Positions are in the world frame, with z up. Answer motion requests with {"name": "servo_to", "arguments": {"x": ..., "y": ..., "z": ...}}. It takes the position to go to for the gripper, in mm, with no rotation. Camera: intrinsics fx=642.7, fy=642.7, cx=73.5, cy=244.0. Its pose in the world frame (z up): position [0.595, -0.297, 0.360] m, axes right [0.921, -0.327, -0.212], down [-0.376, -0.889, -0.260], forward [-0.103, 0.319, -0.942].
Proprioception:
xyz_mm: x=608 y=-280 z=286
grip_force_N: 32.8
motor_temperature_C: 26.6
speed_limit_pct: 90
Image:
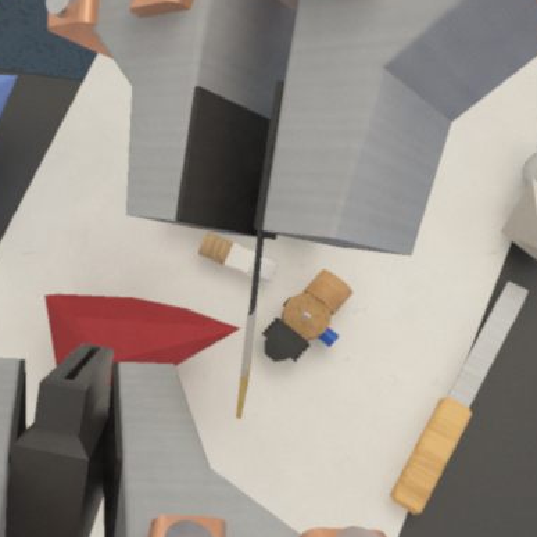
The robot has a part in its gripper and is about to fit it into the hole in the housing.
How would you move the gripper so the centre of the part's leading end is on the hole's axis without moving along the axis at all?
{"name": "servo_to", "arguments": {"x": 592, "y": -269, "z": 283}}
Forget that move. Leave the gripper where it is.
{"name": "servo_to", "arguments": {"x": 608, "y": -280, "z": 286}}
